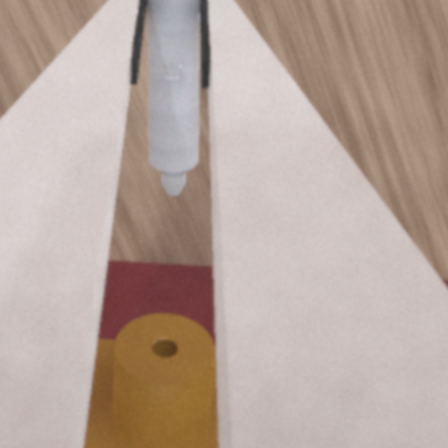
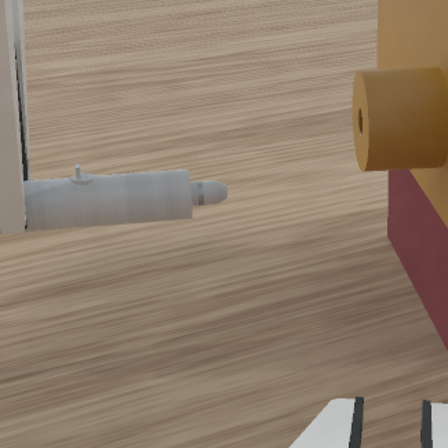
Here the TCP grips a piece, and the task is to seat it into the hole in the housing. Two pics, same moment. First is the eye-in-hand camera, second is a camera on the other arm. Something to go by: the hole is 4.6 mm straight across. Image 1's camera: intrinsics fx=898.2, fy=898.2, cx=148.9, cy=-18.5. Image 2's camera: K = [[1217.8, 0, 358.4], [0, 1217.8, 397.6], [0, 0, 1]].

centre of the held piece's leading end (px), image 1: (173, 191)
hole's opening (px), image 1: (165, 347)
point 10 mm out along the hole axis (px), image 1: (167, 301)
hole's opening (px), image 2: (360, 121)
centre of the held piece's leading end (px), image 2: (226, 191)
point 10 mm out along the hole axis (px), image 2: (305, 124)
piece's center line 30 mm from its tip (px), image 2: (58, 204)
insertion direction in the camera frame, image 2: [0.99, -0.08, 0.15]
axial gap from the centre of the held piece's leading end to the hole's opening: 25 mm
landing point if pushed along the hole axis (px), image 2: (360, 184)
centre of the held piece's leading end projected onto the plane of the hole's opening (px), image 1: (167, 303)
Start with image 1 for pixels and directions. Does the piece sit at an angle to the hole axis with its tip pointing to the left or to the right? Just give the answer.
right
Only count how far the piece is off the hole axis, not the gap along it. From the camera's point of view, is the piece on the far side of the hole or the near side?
The far side
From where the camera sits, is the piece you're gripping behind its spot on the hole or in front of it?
Behind
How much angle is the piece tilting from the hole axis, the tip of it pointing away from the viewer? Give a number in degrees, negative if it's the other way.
0
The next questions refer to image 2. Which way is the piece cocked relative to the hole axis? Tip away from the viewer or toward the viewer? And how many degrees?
away, 2°
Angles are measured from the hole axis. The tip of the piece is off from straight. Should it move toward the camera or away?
toward
